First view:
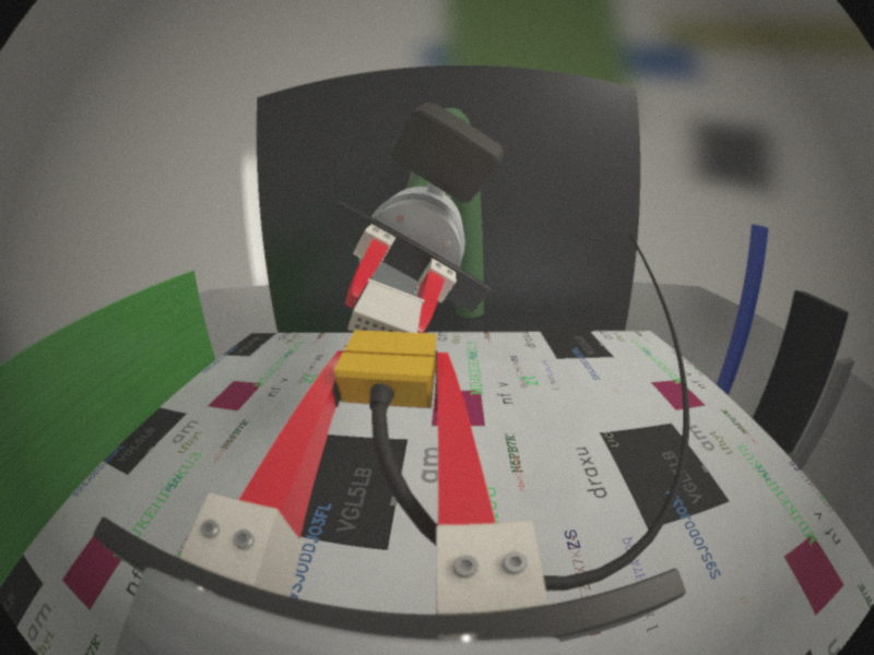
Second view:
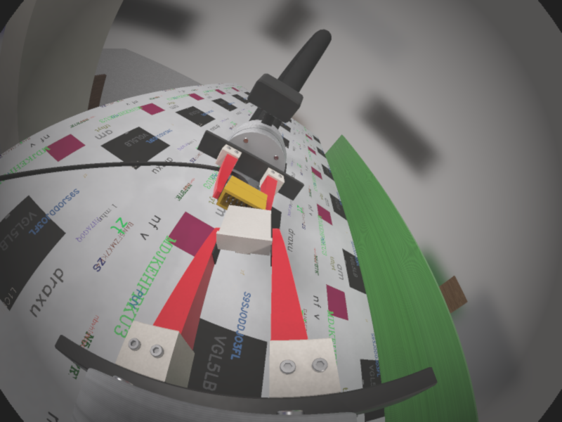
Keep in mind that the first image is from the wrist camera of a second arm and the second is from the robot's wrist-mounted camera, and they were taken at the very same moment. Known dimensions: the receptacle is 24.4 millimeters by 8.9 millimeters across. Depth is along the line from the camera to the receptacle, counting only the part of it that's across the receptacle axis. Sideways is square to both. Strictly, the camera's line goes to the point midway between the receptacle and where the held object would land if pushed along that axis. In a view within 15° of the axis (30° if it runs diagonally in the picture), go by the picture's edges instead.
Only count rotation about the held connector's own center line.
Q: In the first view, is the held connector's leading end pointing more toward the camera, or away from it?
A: Toward

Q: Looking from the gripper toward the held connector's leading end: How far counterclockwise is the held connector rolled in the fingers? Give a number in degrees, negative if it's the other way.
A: -8

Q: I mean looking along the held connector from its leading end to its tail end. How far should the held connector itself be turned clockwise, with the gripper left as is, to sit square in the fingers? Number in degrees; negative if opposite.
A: +8

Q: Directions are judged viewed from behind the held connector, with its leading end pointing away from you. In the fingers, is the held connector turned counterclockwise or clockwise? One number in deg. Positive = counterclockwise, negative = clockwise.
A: -8

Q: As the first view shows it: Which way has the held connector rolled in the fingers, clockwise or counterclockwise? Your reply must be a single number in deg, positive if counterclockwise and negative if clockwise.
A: +8

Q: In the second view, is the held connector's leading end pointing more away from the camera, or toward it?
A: Away
